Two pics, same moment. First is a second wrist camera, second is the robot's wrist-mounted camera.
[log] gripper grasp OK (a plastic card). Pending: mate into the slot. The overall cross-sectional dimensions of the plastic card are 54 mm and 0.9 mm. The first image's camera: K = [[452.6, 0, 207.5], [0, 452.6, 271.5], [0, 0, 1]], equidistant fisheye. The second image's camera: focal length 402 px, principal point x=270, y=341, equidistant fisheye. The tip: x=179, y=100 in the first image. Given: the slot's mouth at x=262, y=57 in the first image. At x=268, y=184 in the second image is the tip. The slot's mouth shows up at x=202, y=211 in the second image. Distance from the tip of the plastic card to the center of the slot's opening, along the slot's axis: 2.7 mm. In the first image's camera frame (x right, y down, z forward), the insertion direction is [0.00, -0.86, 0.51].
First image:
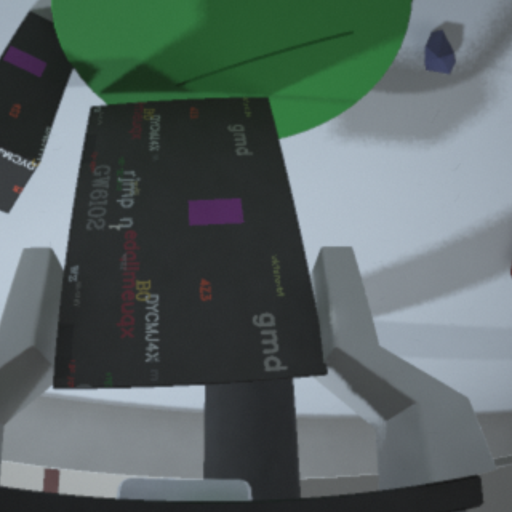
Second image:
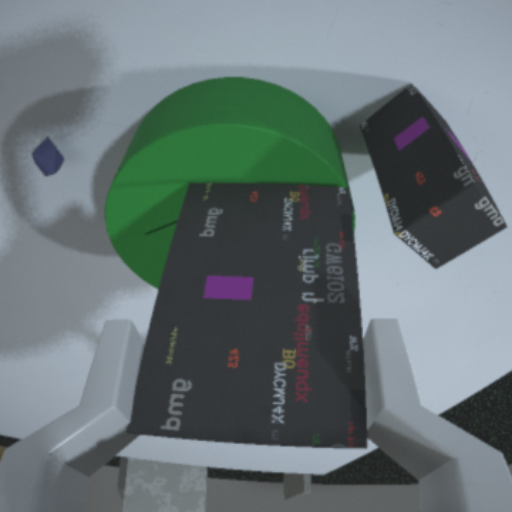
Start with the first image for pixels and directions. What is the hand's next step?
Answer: Swing the plastic card's rear end 3° to the left, pivoting on its tip. Twist it 23° anticlockwise, as seen from its rear end. Move the plastic card 24.7 mm to the right and 13.0 mm nearer to the camera. Then slide it straight in.
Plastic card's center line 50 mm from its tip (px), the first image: x=183, y=232
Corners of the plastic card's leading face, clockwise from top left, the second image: x=193, y=182, x=344, y=187, x=344, y=189, x=193, y=184
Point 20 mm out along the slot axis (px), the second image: x=196, y=250
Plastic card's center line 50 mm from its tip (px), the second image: x=256, y=306
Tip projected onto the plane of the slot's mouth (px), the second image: x=268, y=179
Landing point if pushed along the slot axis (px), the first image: x=179, y=94
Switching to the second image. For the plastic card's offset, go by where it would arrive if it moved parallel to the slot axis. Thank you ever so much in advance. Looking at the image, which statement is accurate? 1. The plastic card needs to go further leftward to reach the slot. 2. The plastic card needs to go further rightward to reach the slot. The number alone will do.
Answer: 1
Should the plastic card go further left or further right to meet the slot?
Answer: left
